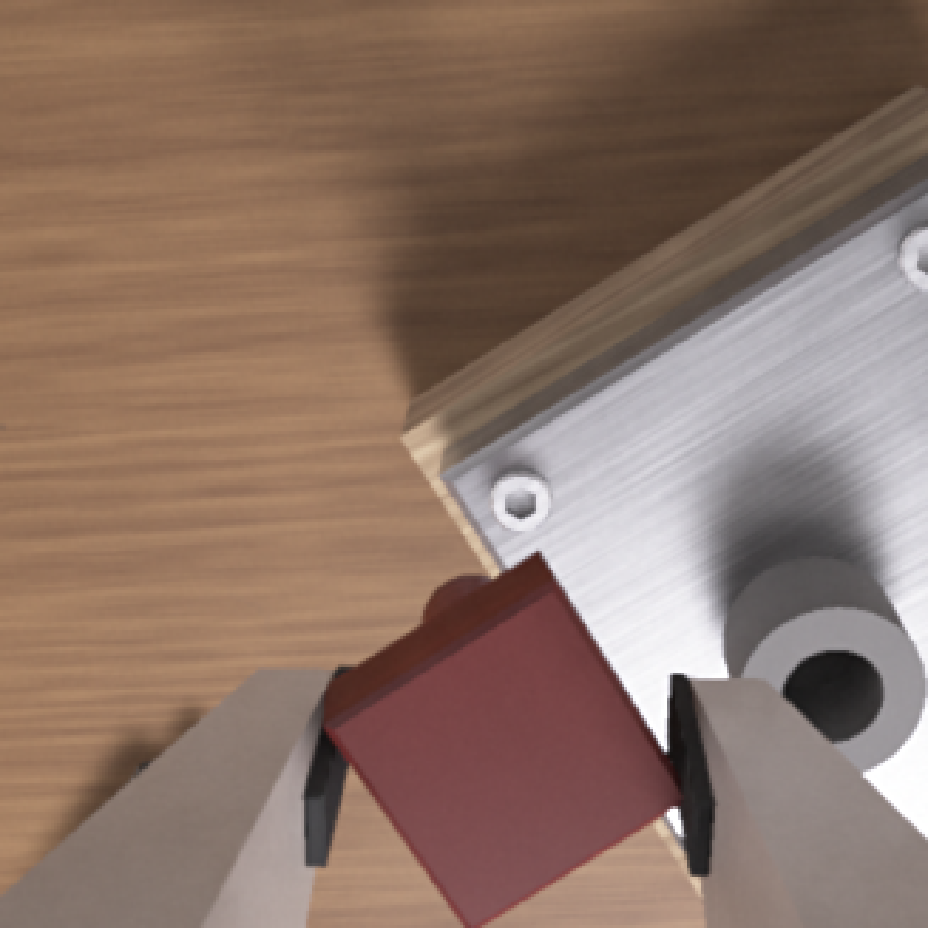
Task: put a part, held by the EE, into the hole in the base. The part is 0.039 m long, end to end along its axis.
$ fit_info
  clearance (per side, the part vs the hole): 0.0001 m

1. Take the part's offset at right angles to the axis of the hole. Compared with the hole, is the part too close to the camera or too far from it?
Too close
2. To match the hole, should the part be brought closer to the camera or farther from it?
Farther
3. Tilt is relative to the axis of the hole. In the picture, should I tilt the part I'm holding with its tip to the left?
No
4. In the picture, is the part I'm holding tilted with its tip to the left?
Yes
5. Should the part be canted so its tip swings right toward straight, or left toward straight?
Right
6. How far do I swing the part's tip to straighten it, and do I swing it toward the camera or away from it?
7°, toward the camera
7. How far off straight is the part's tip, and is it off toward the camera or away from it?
7°, away from the camera
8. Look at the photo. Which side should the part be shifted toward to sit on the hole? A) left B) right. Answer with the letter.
B
